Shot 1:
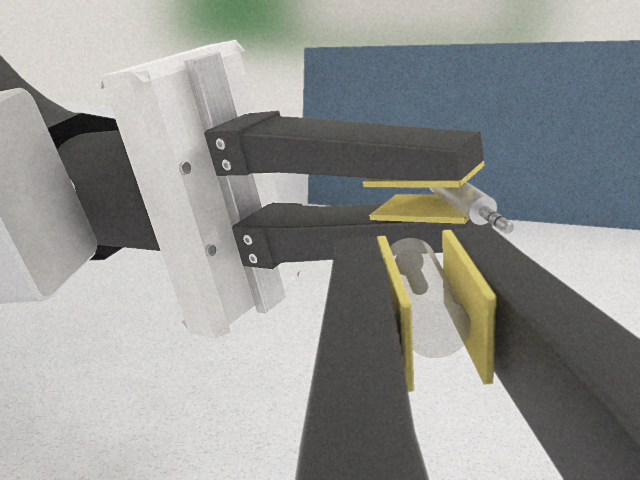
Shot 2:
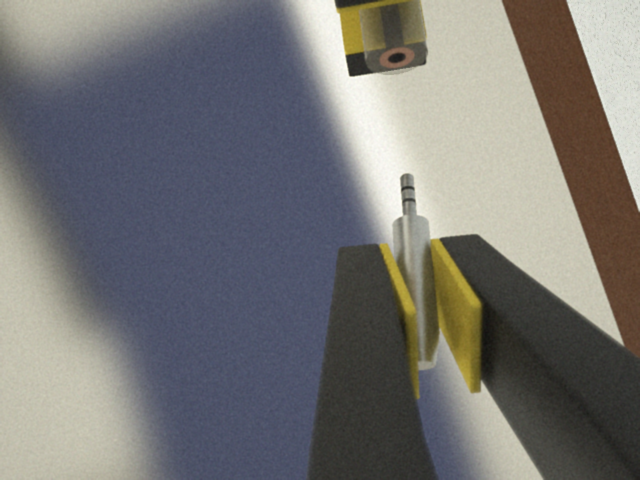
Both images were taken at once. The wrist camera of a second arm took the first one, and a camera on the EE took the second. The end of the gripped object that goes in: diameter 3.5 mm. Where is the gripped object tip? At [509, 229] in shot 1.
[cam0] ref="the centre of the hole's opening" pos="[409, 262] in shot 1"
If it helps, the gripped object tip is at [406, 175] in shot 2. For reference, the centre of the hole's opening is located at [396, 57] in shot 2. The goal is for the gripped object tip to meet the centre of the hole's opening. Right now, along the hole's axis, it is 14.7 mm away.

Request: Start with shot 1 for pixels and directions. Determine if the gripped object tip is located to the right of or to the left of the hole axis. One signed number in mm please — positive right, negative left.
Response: +29.5

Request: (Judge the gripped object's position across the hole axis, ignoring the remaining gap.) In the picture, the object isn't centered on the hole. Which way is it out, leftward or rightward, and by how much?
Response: Rightward, 29.5 mm

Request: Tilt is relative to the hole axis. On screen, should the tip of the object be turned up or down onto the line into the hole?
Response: up

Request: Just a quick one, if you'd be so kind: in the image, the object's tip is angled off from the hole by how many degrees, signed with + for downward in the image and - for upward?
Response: +3°

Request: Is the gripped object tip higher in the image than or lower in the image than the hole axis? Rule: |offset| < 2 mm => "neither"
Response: Higher

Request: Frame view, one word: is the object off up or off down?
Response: up

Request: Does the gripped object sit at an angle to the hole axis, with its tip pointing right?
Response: Yes

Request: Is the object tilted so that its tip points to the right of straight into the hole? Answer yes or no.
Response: yes
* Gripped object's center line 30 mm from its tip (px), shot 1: [457, 192]
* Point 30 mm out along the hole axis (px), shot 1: [391, 221]
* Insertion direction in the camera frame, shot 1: [0.04, 0.36, -0.93]
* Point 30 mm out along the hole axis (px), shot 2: [417, 190]
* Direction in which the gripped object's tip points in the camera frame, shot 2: [0.00, -0.87, 0.49]
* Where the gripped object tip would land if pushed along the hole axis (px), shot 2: [398, 122]
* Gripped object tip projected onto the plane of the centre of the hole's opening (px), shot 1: [528, 249]

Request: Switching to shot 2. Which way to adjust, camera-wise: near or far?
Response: Near.
